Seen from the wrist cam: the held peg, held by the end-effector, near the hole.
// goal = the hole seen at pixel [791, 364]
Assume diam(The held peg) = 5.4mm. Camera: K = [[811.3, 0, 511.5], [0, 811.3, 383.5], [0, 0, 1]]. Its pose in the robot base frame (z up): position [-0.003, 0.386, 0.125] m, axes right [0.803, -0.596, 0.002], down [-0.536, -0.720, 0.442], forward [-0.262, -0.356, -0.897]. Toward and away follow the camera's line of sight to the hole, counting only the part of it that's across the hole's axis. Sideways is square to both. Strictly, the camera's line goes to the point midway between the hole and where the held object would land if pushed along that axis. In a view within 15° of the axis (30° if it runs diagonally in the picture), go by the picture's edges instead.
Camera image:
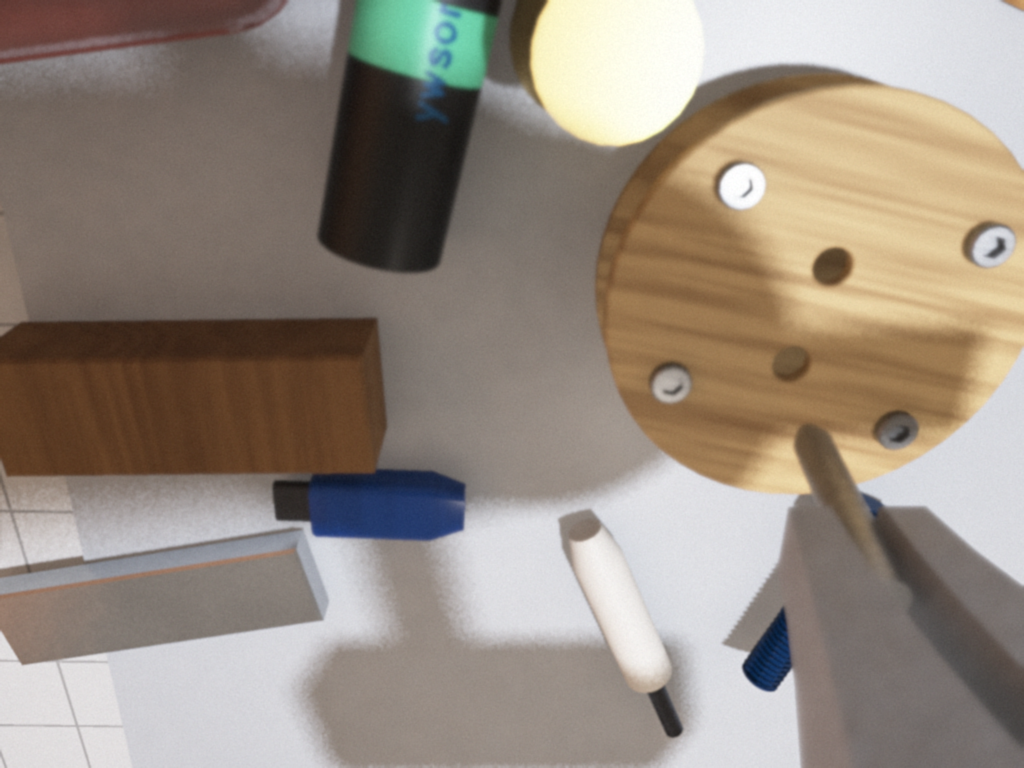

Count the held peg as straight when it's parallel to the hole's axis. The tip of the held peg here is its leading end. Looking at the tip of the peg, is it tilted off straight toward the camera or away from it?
Away

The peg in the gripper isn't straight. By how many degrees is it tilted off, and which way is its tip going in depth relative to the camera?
4°, tip away from the camera

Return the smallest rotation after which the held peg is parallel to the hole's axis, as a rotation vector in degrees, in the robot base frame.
[3, 5, 0]

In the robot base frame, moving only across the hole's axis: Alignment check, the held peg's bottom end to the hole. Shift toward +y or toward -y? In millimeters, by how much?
+y, 6 mm

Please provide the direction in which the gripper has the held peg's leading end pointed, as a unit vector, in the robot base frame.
[0.08, -0.06, -0.99]

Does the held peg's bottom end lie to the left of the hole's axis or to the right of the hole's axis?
left

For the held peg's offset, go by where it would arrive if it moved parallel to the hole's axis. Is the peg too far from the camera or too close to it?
Too far from the camera, by 6 mm.

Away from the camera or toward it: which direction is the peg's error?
Away from the camera.

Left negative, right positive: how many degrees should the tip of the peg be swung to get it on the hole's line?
-4°

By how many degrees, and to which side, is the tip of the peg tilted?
4° to the right

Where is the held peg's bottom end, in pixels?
(807, 433)

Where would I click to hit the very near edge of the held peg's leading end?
(802, 425)

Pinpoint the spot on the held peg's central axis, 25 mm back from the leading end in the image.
(857, 539)

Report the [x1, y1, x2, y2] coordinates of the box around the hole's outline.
[772, 346, 811, 381]

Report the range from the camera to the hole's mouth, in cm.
12.8 cm

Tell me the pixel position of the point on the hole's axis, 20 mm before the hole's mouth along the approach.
(840, 430)

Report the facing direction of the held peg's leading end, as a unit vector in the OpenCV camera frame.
[0.10, -0.44, 0.89]

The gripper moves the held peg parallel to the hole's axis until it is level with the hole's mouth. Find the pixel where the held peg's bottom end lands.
(789, 405)

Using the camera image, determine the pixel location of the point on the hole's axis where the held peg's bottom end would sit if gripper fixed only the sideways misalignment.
(810, 389)
